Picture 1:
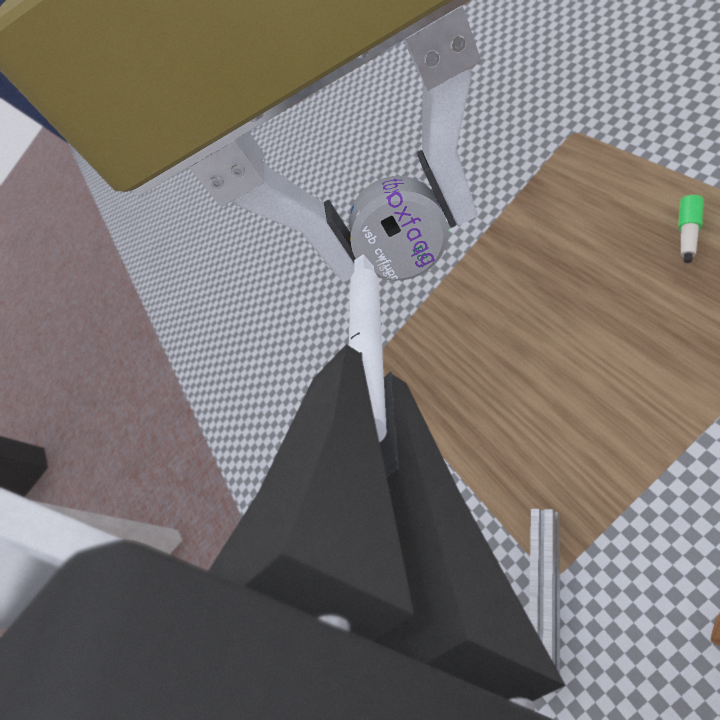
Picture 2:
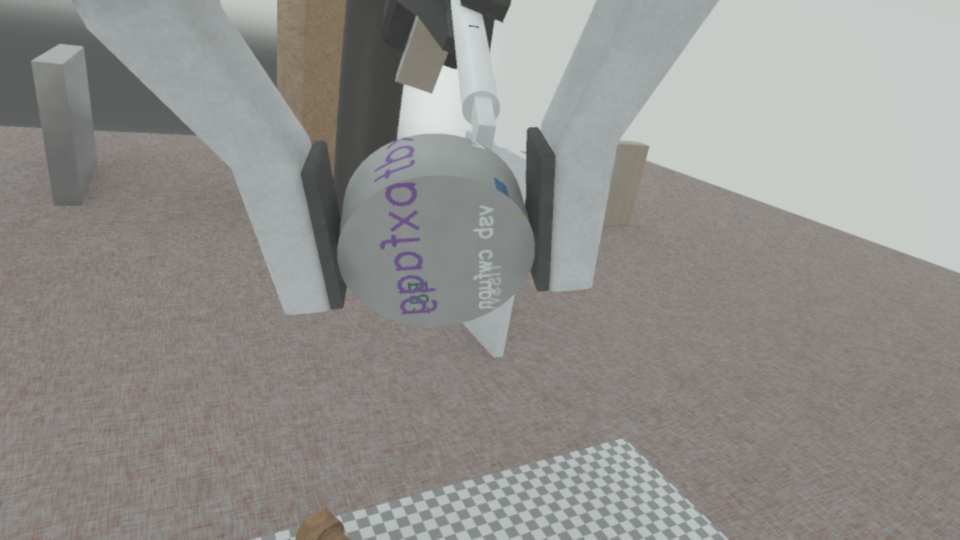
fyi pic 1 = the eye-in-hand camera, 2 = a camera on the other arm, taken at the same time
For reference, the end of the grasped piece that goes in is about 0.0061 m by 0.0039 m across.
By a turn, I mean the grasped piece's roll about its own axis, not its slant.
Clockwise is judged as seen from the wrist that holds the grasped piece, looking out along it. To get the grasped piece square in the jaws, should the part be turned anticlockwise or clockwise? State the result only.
anticlockwise

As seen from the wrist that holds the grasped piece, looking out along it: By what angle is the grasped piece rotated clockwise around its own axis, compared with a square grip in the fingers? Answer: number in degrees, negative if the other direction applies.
13

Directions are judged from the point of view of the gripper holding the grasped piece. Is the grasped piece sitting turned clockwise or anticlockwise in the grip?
clockwise

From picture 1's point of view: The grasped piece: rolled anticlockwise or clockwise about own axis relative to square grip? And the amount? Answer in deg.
clockwise, 13°
